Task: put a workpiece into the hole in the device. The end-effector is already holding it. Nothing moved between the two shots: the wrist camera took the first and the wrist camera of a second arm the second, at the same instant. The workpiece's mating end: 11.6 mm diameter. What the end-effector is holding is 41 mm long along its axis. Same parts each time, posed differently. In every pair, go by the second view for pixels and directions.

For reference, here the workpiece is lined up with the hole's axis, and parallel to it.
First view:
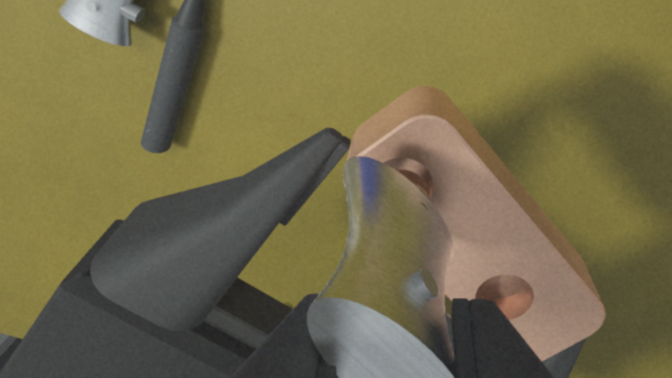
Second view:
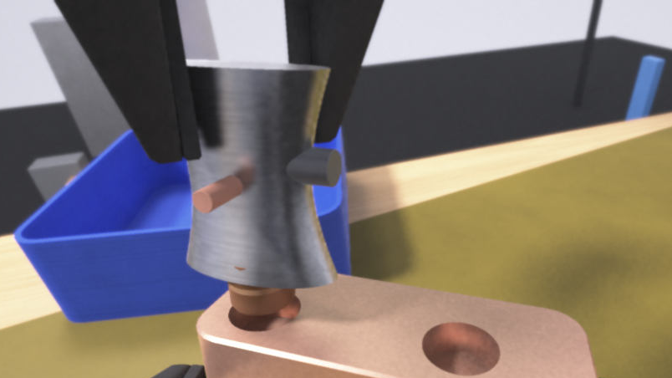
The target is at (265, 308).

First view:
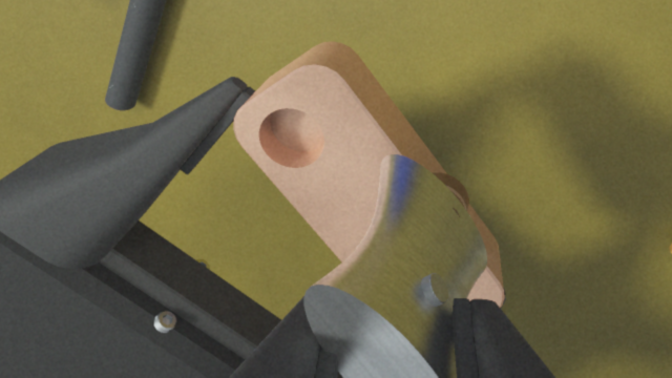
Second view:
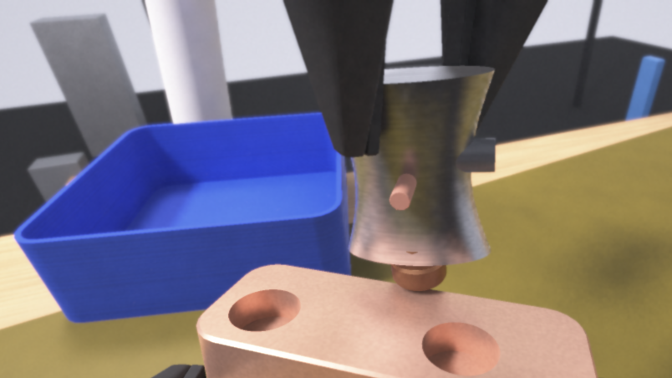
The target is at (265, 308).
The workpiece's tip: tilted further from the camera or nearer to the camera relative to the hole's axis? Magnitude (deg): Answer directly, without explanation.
further, 5°
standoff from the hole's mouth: 1.6 mm

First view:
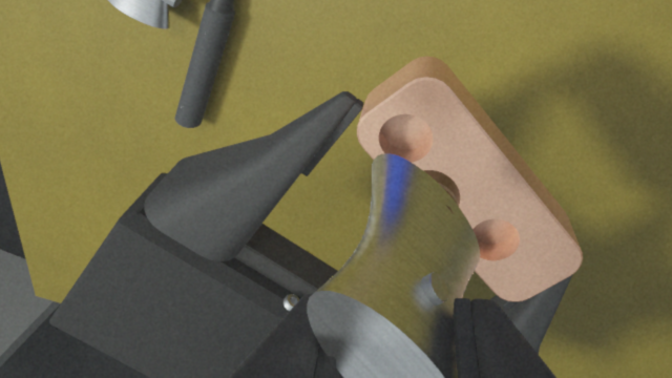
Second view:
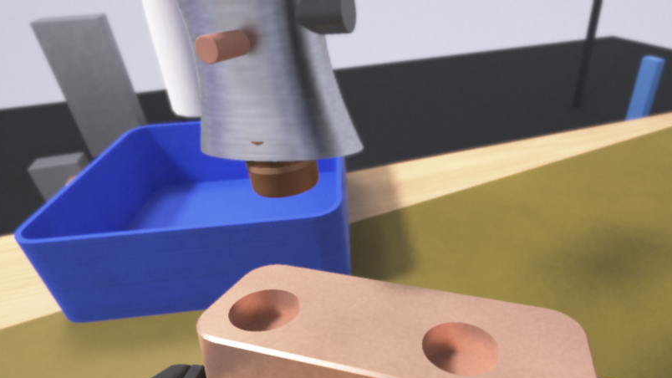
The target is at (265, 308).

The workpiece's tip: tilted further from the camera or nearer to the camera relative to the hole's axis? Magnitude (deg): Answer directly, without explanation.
further, 3°
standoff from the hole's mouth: 23.8 mm
